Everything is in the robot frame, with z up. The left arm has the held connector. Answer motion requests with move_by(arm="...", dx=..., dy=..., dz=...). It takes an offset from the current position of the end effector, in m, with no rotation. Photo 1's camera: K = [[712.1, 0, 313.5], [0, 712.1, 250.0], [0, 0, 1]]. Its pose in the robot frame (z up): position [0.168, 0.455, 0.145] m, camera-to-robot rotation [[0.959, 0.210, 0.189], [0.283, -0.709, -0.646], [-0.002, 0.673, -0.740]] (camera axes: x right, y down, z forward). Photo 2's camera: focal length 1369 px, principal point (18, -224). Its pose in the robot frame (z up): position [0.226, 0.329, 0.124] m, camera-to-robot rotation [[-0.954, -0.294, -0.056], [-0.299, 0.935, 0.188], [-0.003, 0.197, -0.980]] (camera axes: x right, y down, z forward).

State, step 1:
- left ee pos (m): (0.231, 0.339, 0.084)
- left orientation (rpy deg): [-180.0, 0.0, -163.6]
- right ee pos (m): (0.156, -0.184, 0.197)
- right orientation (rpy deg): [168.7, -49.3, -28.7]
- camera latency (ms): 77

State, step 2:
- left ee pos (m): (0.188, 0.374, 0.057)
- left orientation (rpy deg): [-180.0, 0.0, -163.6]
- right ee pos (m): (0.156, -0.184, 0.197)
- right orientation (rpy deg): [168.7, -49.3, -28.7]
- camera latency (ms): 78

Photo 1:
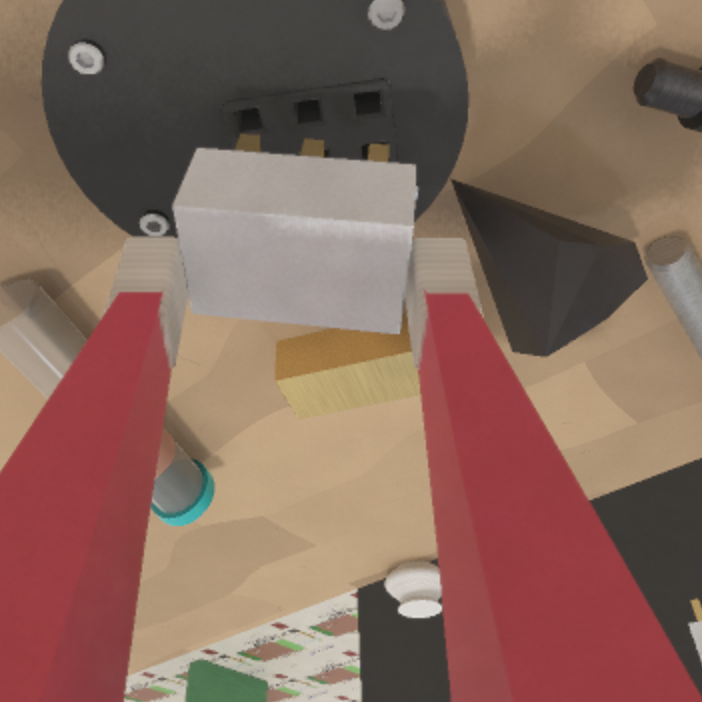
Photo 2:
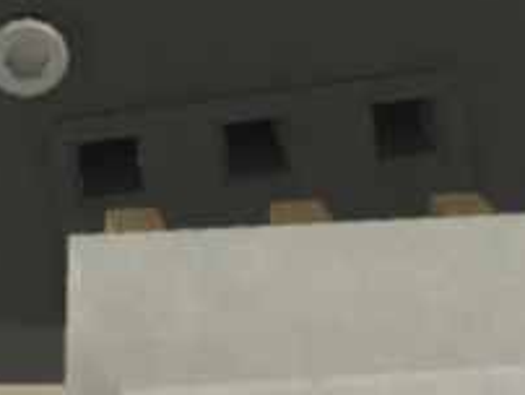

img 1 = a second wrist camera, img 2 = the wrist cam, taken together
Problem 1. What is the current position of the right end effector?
(0.156, -0.184, 0.197)
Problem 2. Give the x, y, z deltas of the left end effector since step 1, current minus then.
(-0.043, 0.035, -0.027)
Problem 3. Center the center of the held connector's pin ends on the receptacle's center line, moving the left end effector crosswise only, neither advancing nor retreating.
move_by(arm="left", dx=0.000, dy=0.000, dz=0.000)
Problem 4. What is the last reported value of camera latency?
78 ms
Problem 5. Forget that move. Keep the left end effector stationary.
move_by(arm="left", dx=0.000, dy=0.000, dz=0.000)
